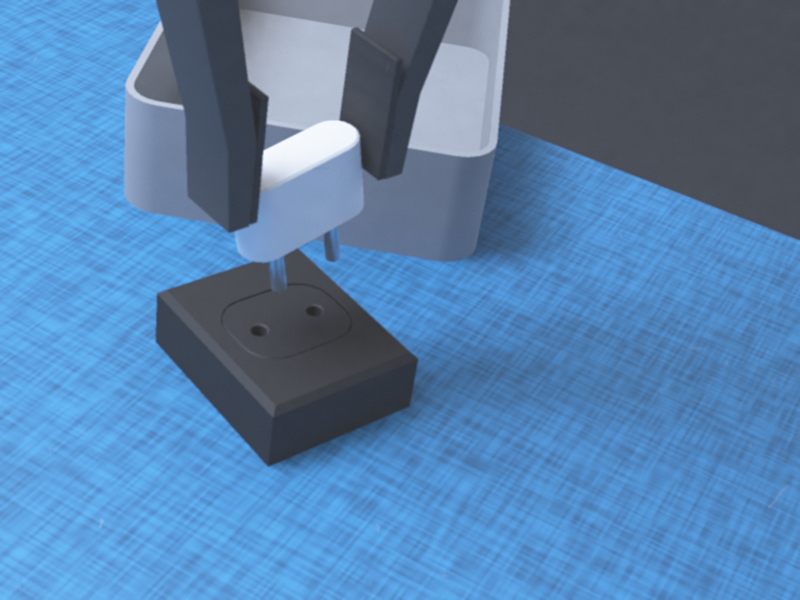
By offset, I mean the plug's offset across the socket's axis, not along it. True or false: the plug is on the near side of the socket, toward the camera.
False

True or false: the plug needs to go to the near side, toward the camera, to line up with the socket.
True

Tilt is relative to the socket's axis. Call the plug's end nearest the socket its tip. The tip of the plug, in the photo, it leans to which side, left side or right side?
right

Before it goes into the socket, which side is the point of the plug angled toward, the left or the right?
It's angled toward the right.

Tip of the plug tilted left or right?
Right

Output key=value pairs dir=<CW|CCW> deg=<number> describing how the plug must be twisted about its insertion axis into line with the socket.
dir=CW deg=3

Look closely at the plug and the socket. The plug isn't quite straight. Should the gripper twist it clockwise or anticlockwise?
clockwise

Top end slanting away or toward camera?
toward

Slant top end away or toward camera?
away

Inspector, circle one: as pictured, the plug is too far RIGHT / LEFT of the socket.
Right

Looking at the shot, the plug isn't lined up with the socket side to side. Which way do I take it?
Left
